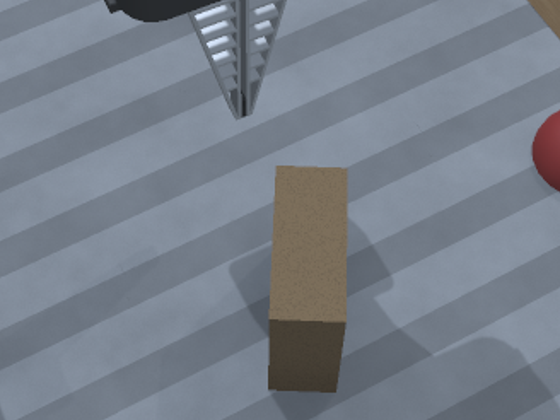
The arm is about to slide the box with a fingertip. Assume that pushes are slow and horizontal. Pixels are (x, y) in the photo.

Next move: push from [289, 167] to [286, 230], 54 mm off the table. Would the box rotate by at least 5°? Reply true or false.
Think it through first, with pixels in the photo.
In the photo, it goes mostly down.
The center of mass is at [306, 282]. Projected to the push's height, it's at [307, 273].
The push's line passes left of the center of mass.
Pushing down, left of the center of mass, turns it counterclockwise.
Answer: true
